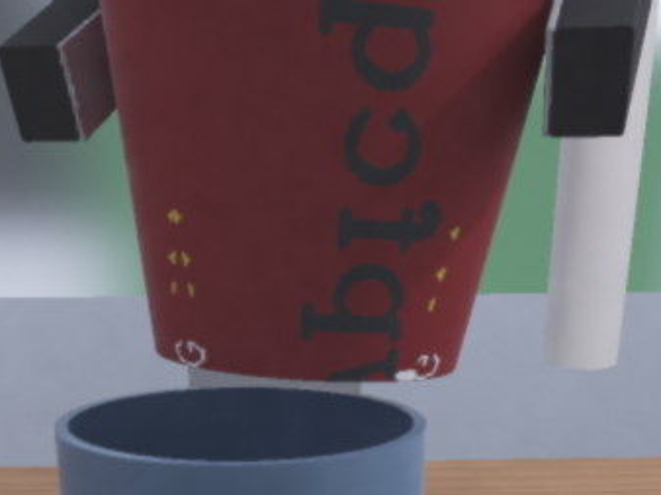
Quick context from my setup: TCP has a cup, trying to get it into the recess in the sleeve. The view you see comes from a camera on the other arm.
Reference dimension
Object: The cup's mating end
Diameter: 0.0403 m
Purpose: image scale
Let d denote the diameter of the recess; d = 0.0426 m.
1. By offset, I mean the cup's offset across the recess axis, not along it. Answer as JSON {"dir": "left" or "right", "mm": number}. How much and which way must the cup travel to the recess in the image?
{"dir": "left", "mm": 8.3}

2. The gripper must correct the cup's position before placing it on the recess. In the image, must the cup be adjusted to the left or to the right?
To the left

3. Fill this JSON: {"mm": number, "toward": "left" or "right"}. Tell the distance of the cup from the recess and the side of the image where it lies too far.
{"mm": 8.3, "toward": "right"}

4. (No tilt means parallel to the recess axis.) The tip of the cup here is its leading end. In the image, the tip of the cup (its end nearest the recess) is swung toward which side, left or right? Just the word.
left

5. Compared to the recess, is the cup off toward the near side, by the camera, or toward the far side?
Toward the far side, 14.7 mm.

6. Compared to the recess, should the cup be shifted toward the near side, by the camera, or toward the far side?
Toward the near side, 14.7 mm.

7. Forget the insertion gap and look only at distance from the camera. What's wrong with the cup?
Too far from the camera.
